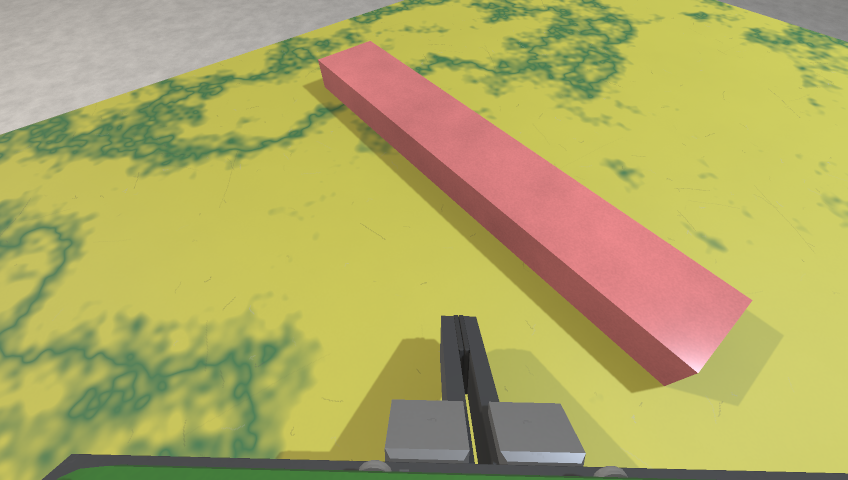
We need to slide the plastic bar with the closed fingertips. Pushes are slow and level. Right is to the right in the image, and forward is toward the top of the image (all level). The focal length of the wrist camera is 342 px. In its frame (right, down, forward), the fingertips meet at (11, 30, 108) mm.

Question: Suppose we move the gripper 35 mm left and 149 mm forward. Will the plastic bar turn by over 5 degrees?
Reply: Yes.

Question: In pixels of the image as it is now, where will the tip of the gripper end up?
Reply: (380, 77)

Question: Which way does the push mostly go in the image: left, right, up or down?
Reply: up

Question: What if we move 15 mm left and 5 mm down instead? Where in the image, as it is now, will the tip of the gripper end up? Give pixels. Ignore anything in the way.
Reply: (411, 339)
